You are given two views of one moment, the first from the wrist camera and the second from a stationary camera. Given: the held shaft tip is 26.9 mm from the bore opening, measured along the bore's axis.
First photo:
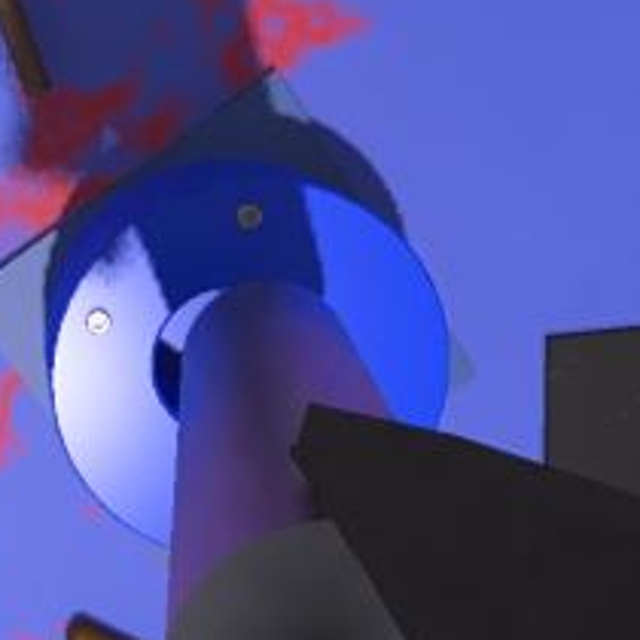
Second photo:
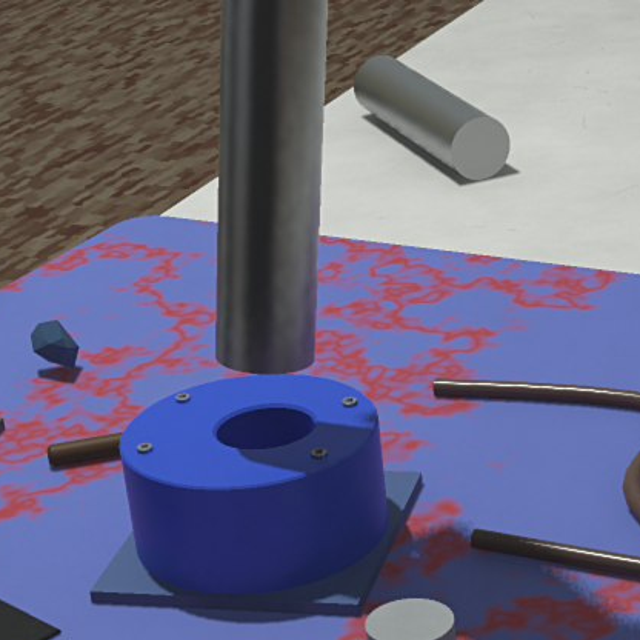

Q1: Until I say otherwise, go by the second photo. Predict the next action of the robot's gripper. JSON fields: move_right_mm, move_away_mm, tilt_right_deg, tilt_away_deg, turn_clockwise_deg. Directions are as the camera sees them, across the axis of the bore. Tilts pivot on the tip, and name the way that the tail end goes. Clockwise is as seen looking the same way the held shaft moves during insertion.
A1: {"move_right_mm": -2.8, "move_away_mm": 6.8, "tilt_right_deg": -8, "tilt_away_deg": -3, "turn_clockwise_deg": 0}
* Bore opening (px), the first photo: (231, 362)
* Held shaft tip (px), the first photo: (265, 361)
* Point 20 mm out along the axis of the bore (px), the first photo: (249, 388)
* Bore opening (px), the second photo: (264, 425)
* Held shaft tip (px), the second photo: (265, 357)
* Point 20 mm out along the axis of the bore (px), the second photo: (257, 369)
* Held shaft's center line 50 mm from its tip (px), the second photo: (269, 203)
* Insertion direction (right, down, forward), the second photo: [0.08, 0.89, 0.44]
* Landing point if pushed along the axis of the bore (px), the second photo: (274, 433)
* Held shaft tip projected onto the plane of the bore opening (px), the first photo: (240, 329)
